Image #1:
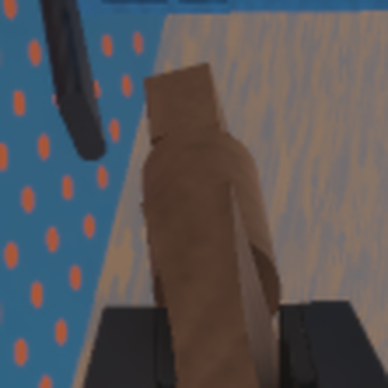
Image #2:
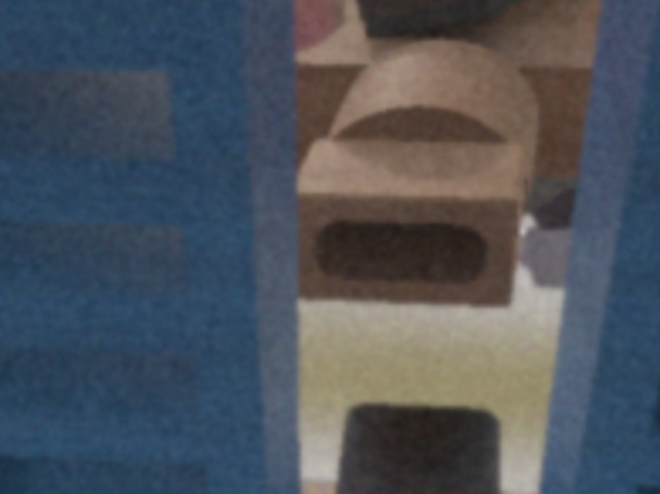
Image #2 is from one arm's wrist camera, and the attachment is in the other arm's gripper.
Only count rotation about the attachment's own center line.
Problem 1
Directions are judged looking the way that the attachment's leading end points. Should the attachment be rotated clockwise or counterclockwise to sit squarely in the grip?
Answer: clockwise

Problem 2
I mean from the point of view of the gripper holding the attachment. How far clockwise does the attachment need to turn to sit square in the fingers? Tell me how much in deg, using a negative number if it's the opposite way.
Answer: 13

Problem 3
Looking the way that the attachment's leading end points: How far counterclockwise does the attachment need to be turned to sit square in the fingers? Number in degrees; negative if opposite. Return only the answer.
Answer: -13
